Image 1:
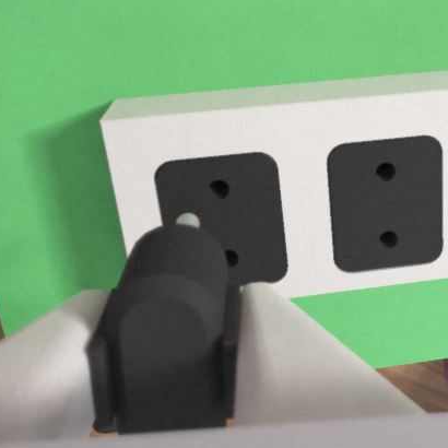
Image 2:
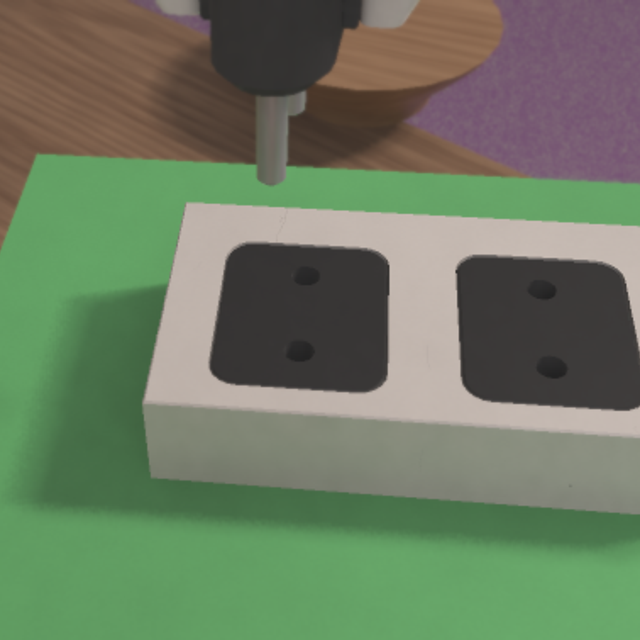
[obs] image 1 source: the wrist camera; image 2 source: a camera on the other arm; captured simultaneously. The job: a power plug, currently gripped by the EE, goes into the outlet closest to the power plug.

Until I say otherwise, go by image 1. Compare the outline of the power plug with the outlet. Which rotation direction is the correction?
Counterclockwise

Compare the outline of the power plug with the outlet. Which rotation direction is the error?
Clockwise

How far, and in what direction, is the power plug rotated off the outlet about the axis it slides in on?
5 degrees clockwise

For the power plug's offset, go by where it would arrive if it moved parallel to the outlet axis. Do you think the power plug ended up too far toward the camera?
Yes

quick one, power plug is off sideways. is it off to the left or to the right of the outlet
to the left

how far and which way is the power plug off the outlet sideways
6.1 mm left
